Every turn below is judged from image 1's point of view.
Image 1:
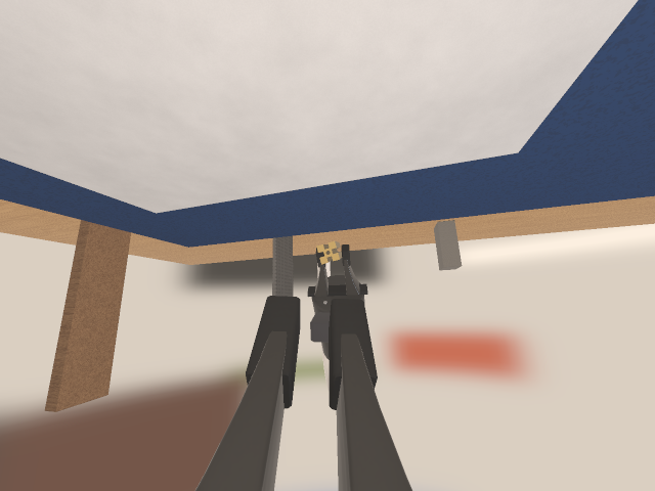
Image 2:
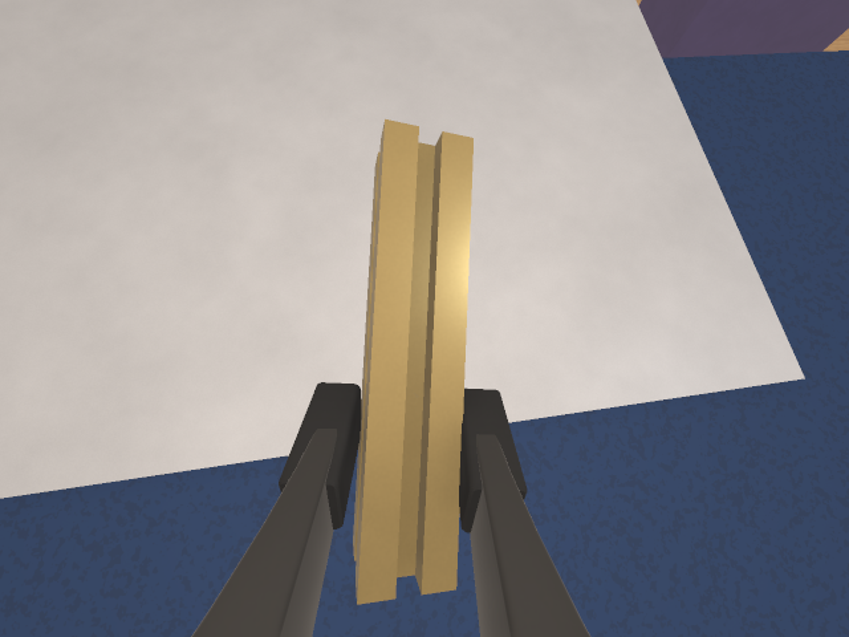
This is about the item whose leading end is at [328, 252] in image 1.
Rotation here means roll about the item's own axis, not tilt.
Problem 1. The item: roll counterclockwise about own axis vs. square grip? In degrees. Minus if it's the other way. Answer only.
12
